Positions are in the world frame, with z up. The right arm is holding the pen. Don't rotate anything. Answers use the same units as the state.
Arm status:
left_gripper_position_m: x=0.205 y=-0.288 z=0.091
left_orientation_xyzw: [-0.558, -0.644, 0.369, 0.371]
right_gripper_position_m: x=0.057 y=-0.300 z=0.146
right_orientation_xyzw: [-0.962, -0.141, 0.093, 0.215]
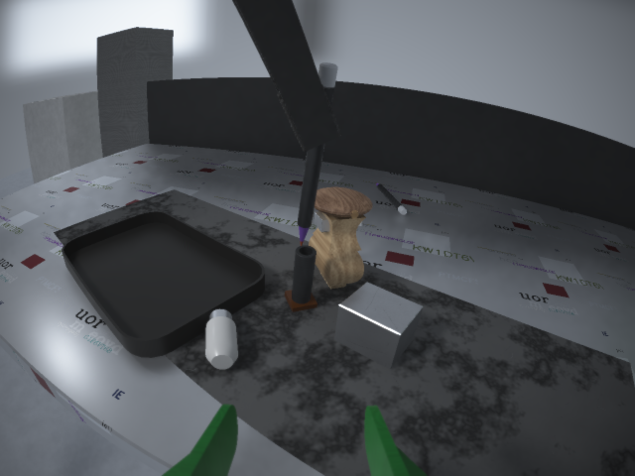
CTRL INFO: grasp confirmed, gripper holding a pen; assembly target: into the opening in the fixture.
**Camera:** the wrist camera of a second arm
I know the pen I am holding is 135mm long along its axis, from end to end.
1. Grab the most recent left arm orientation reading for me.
[-0.558, -0.644, 0.369, 0.371]

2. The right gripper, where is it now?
x=0.057 y=-0.300 z=0.146
